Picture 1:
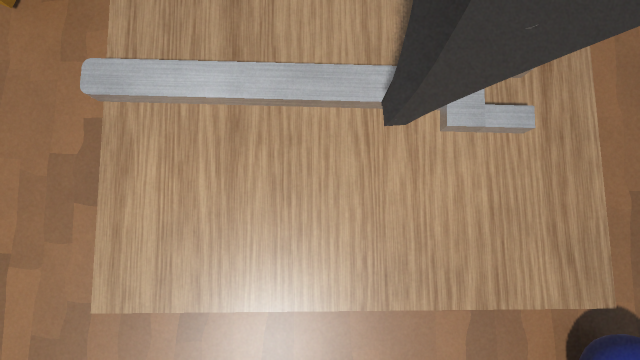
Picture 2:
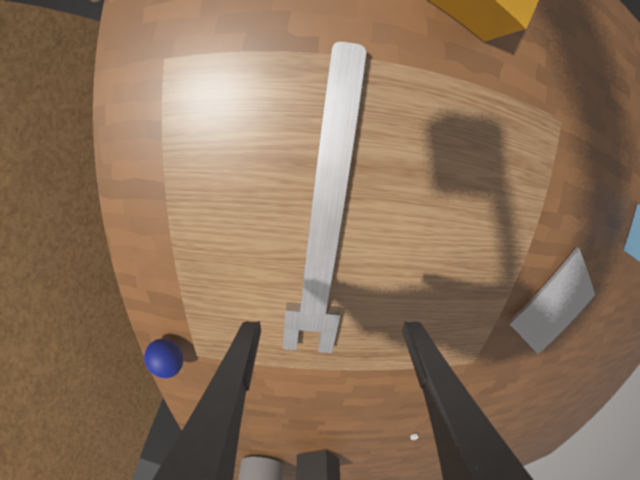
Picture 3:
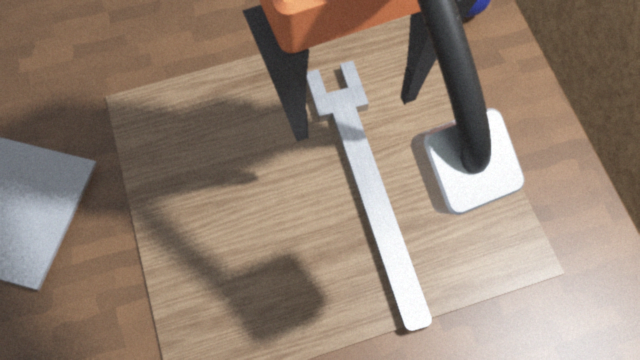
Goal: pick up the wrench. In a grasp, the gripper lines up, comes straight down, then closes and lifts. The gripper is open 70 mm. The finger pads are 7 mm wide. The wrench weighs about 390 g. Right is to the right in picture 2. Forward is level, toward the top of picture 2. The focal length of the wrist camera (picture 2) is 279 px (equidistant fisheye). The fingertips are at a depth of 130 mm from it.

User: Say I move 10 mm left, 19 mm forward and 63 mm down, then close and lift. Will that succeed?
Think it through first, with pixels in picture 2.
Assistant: Open fingertips: [258, 237] and [366, 239]
Their height above the table: 7 mm
Way in: clear.
The fingers overlap it by 4 mm from their tips.
Width at the pads: 18 mm
Once gripped, the pads press on it about 5° from head-on.
Weight: about 390 g
Center of mass: [322, 239], 1 mm horizontally from the middle of where it's gripped
The pads can hold that.
Answer: Yes

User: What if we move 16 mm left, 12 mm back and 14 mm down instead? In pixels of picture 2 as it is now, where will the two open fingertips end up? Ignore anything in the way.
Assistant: [240, 323] and [366, 326]

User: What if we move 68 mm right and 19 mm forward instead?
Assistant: [406, 293] and [520, 287]
